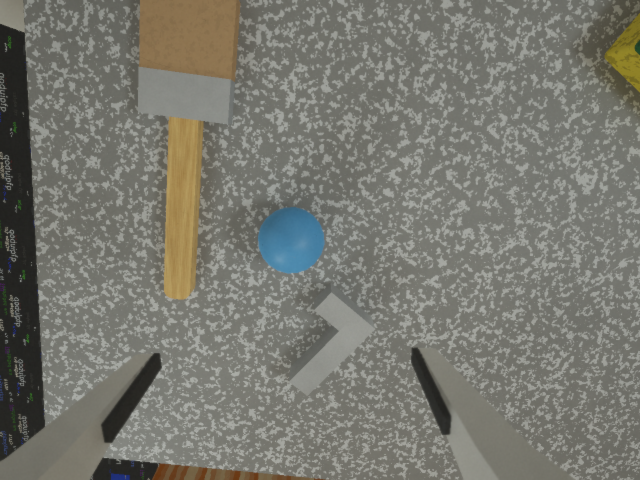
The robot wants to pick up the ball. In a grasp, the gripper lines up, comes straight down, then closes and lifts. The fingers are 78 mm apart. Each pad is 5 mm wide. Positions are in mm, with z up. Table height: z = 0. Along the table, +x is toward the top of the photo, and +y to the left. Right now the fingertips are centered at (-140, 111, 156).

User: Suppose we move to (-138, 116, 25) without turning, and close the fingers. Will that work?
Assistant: Yes.
